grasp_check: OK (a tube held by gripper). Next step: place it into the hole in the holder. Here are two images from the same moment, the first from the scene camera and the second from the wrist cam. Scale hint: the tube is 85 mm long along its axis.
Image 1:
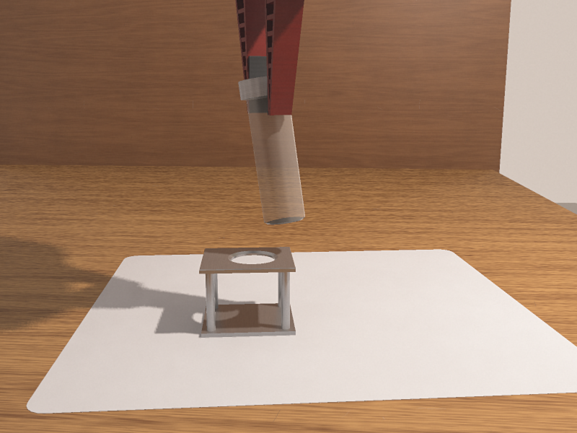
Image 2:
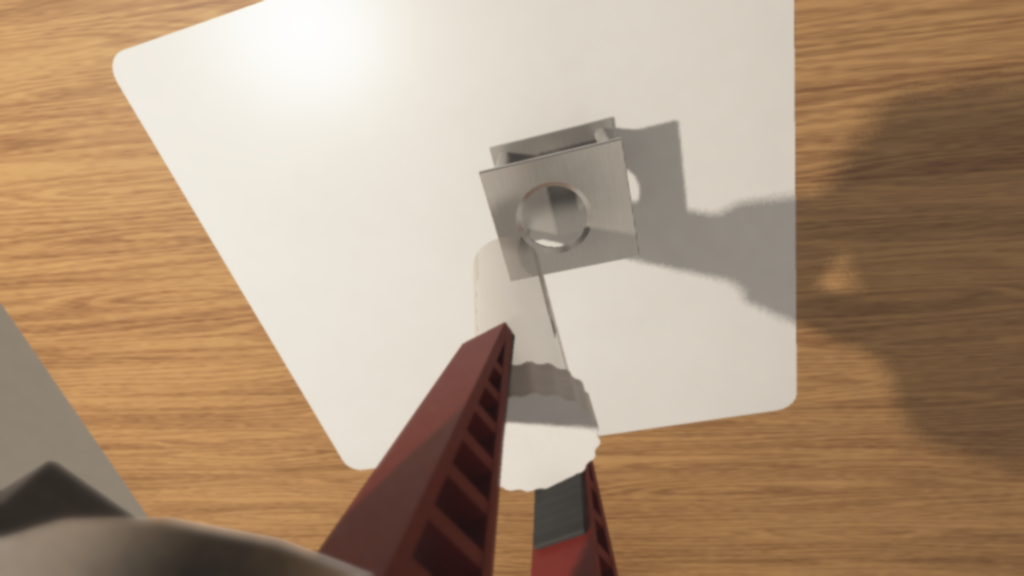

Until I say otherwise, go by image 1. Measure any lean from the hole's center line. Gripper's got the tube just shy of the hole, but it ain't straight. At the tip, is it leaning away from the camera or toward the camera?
Toward

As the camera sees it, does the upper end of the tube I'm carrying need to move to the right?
Yes

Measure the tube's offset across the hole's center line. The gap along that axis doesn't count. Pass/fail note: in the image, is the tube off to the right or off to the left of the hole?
Off to the right

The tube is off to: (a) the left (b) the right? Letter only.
b

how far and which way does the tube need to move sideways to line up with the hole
19.4 mm left

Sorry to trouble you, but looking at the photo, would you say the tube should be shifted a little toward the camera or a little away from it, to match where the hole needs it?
toward

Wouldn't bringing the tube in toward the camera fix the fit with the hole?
Yes
